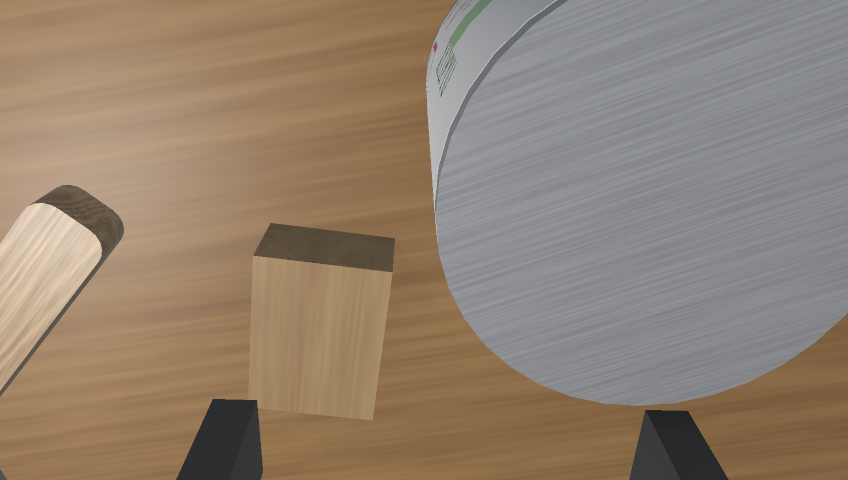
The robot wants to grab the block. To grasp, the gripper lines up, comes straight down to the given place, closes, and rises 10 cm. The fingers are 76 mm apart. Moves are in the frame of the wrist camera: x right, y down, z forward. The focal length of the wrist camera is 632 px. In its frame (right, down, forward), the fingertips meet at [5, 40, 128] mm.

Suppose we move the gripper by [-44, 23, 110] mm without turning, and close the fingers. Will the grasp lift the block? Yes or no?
No

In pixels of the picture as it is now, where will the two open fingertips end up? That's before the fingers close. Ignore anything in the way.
[220, 404] and [423, 409]

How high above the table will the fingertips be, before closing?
10 mm

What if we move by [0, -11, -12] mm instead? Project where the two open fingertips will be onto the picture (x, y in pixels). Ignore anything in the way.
[245, 394] and [656, 404]

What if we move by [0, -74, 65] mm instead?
[316, 125] and [564, 134]

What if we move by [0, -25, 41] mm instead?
[301, 293] and [584, 301]

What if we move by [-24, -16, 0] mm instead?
[142, 351] and [518, 361]
